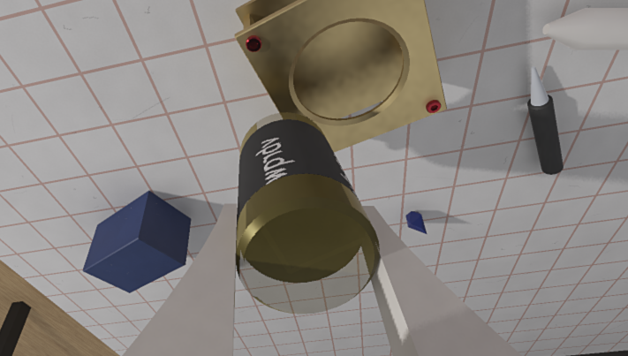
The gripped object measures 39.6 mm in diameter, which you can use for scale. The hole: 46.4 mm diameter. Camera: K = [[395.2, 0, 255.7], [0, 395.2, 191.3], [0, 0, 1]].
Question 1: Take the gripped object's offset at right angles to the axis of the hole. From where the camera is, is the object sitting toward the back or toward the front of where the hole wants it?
back
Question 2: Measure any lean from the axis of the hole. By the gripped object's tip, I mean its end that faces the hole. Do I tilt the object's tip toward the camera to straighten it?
Yes.
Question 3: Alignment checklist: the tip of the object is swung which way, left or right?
left
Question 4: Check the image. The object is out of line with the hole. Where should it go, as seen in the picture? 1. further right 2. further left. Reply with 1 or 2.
1
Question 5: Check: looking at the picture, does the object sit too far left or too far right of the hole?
Too far left
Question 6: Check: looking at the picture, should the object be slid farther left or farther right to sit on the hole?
Farther right
